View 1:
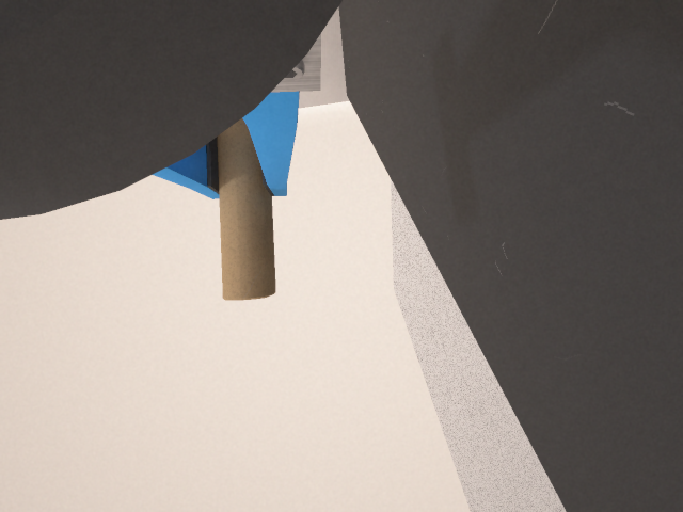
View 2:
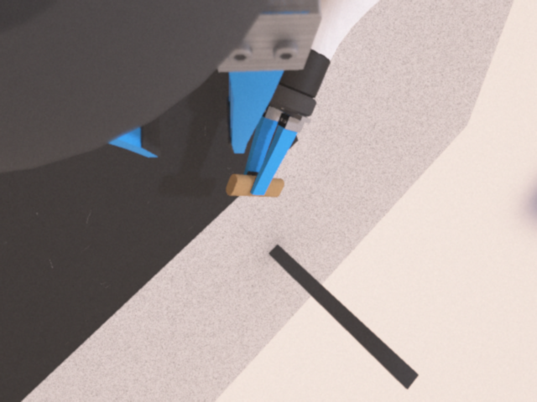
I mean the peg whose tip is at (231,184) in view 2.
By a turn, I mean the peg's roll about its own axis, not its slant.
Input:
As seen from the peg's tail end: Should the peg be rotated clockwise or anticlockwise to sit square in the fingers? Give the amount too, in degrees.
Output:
Clockwise, 3 degrees
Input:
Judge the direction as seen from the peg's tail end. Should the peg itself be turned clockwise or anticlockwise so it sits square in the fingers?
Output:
Clockwise
